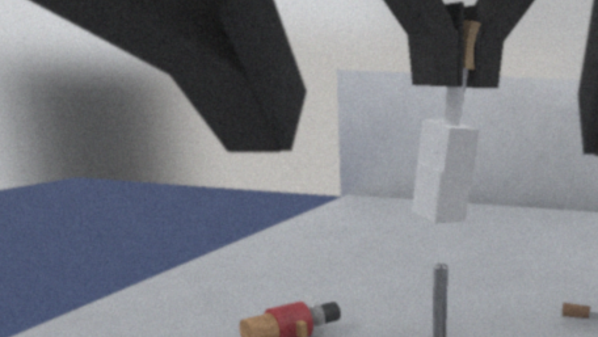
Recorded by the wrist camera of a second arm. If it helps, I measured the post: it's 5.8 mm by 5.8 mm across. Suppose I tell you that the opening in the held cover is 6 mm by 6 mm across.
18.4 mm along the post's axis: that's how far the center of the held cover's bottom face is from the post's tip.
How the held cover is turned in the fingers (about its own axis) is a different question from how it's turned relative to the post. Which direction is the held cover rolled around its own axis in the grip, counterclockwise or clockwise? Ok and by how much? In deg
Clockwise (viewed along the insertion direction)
0°
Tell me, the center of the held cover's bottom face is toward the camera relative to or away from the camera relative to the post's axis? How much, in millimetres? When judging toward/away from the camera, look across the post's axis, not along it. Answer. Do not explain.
away, 0.8 mm
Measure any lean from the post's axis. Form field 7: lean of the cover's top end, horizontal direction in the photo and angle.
Right, 7°
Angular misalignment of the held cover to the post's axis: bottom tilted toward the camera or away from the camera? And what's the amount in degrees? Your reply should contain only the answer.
away, 4°
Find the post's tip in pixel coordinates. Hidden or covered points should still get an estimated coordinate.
(440, 263)
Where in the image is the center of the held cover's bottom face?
(438, 216)
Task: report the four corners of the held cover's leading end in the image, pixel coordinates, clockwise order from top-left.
(410, 211), (442, 209), (466, 221), (434, 223)
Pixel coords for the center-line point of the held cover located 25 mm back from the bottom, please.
(447, 150)
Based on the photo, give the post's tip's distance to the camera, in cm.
22.5 cm
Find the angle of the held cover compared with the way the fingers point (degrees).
8°
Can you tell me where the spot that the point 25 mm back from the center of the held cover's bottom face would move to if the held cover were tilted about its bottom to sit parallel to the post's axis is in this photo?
(439, 149)
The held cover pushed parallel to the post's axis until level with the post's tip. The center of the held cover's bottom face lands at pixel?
(438, 262)
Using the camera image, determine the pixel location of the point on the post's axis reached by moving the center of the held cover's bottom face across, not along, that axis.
(441, 216)
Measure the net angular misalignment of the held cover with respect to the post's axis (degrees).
8°
